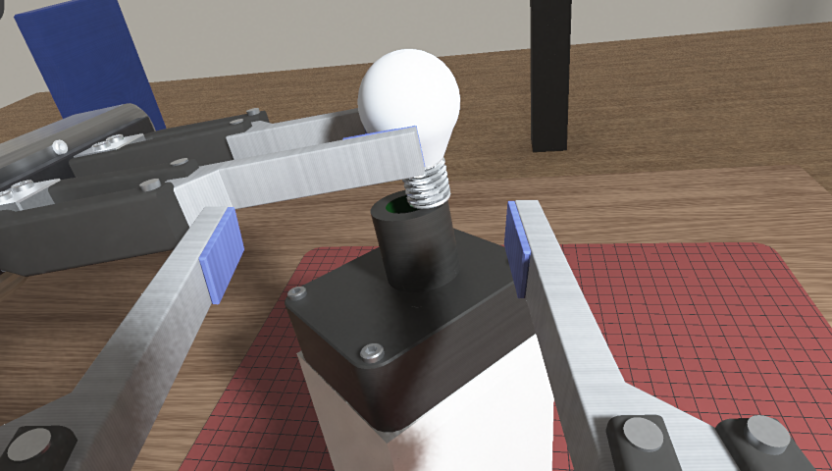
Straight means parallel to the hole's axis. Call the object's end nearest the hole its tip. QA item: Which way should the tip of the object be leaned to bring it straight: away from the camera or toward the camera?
The tip should be leaned 7° toward the camera.
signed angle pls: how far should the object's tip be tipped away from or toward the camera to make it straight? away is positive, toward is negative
-7°
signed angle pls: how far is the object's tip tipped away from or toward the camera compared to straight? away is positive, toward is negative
+7°
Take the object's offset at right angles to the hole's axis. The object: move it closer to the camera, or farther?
Farther
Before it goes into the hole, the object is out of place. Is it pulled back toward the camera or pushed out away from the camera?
Pulled back
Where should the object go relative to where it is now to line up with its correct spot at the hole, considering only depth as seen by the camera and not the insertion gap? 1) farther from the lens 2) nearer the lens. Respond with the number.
1
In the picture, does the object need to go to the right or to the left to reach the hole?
It needs to go to the left.
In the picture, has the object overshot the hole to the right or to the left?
It has overshot to the right.
